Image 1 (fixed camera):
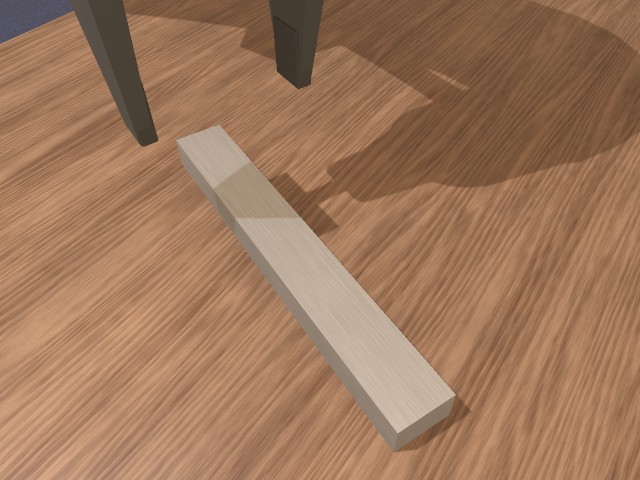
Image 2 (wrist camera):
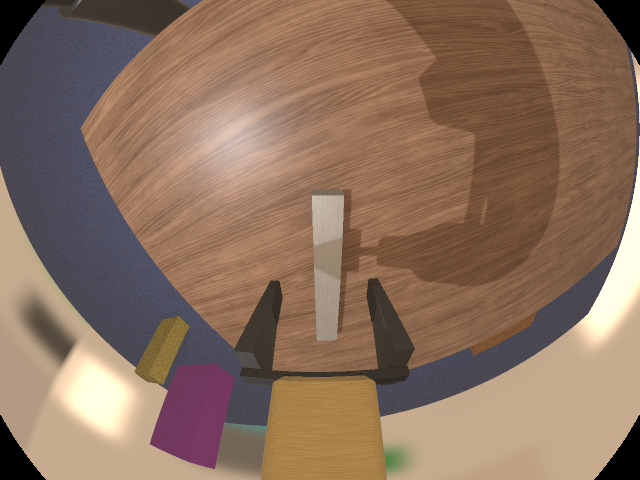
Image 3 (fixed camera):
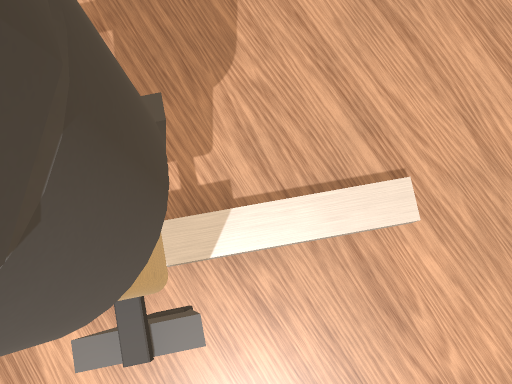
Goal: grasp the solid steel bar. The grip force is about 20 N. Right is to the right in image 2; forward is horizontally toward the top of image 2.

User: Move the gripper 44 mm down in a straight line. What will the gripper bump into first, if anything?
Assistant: Nothing
